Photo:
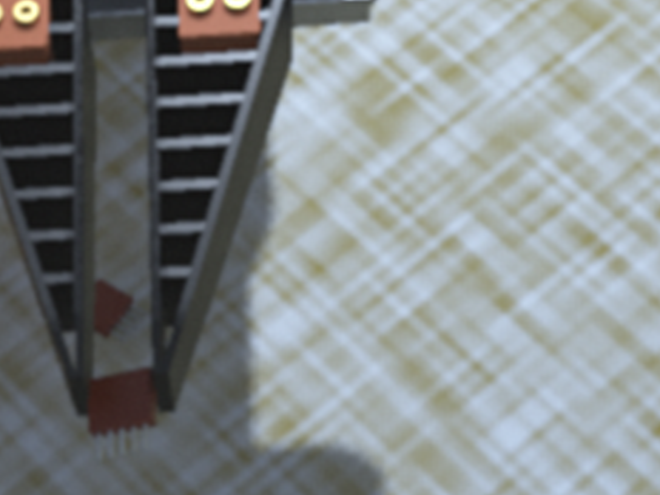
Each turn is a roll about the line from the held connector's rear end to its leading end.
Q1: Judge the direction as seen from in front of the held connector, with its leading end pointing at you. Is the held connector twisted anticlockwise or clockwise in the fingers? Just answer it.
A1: Anticlockwise
